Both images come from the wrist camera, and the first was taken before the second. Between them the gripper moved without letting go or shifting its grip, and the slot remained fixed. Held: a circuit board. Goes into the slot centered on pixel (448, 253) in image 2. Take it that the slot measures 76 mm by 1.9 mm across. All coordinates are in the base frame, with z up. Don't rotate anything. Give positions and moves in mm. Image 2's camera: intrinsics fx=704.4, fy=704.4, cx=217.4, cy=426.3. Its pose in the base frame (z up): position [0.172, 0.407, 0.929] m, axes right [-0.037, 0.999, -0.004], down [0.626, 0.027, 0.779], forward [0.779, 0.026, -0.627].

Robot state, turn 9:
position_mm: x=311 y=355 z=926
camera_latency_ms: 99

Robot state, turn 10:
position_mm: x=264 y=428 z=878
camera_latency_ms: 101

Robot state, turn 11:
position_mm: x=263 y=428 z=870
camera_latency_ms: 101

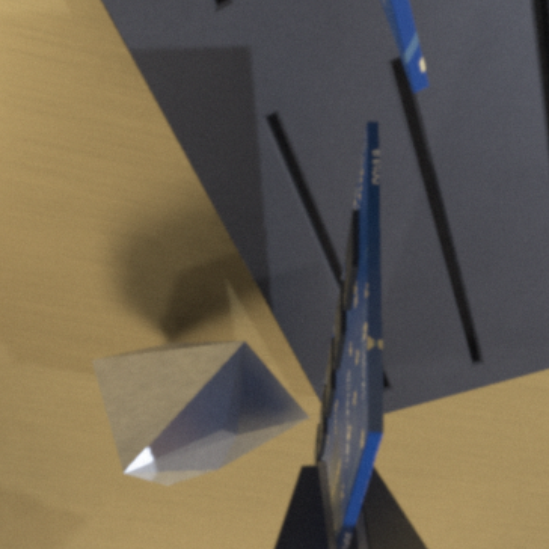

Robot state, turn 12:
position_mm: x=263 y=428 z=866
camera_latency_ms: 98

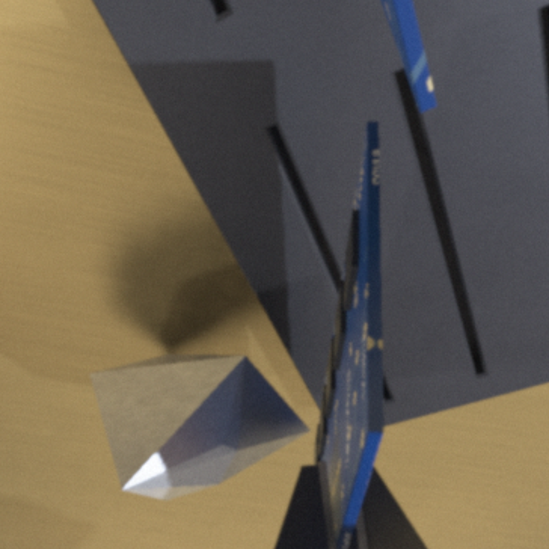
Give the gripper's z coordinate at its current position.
866 mm

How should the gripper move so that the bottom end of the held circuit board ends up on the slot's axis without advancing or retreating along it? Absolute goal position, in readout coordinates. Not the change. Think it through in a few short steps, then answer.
Now at x=263 y=428 z=866
Move by x=-4 y=21 z=0
x: 263 - 4 = 259
y: 428 + 21 = 449
z: 866 + 0 = 866
Final answer: x=259 y=449 z=866

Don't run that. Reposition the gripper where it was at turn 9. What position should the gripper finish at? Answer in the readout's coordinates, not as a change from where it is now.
x=311 y=355 z=926

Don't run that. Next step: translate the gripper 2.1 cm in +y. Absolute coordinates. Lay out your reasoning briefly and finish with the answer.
Now at x=263 y=428 z=866
Move by x=0 y=21 z=0
x: 263 + 0 = 263
y: 428 + 21 = 449
z: 866 + 0 = 866
Final answer: x=263 y=449 z=866
